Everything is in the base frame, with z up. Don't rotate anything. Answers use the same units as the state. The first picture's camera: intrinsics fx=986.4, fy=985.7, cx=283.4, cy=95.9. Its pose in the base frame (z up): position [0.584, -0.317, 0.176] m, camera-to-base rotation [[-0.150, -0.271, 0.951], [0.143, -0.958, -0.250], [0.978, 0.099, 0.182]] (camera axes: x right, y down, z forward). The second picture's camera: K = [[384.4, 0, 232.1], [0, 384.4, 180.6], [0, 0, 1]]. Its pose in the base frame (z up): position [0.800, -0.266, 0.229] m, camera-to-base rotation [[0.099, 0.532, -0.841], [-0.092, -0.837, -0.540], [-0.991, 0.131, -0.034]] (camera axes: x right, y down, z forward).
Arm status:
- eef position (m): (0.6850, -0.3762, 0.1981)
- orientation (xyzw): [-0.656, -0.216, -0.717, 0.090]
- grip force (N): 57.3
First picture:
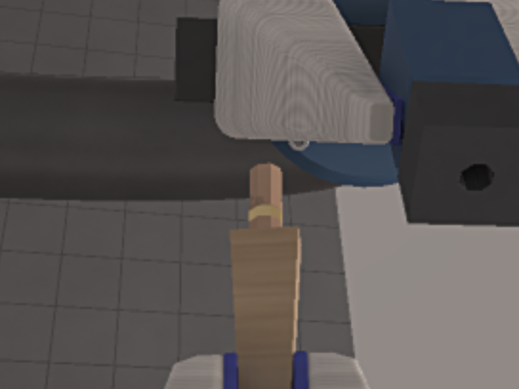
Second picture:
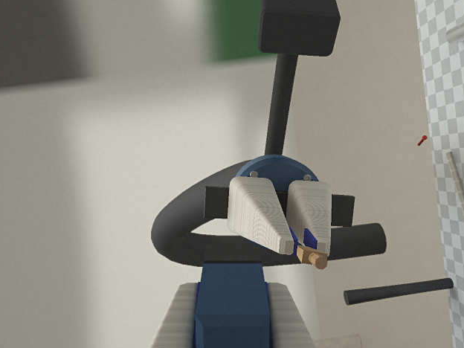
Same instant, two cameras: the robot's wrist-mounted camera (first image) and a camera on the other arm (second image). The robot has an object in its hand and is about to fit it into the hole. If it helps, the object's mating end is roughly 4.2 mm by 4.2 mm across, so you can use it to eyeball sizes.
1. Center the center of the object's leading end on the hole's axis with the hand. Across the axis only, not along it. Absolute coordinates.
(0.6824, -0.3745, 0.2276)
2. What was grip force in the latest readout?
57.3 N
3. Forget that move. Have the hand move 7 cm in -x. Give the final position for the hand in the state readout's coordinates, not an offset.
(0.6150, -0.3762, 0.1981)
